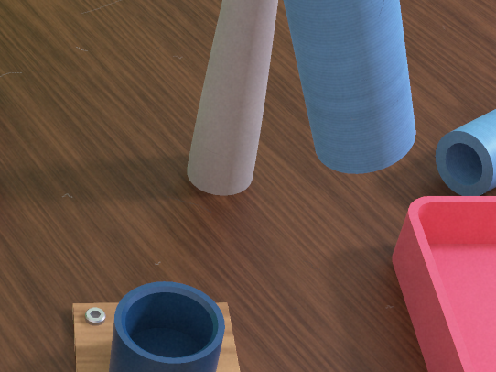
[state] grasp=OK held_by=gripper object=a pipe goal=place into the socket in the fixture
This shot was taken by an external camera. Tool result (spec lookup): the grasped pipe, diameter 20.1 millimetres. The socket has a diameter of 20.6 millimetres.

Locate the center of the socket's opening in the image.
[169, 321]
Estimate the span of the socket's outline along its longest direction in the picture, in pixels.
89 px
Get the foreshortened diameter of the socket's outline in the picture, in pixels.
64 px
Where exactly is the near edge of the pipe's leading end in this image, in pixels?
[360, 173]
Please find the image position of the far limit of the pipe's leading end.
[368, 106]
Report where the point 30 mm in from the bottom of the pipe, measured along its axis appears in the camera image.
[344, 19]
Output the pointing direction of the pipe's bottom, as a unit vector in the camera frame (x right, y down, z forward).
[0.32, 0.62, 0.71]
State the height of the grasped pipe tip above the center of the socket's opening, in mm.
48.8 mm
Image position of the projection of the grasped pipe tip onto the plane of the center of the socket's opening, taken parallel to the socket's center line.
[316, 302]
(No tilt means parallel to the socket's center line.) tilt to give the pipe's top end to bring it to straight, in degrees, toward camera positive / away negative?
-7°
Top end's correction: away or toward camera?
away
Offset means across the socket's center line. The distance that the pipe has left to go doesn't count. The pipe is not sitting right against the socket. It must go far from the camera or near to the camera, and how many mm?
Near to the camera, by 16.1 mm.
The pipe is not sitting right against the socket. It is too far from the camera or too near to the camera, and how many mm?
Too far from the camera, by 16.1 mm.
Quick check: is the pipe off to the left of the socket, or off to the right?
It's off to the right.
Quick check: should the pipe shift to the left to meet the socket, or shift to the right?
It should shift to the left.
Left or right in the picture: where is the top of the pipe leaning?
Left
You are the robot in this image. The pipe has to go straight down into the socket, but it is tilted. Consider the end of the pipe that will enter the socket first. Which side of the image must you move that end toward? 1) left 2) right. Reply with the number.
1
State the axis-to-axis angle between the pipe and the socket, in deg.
20°
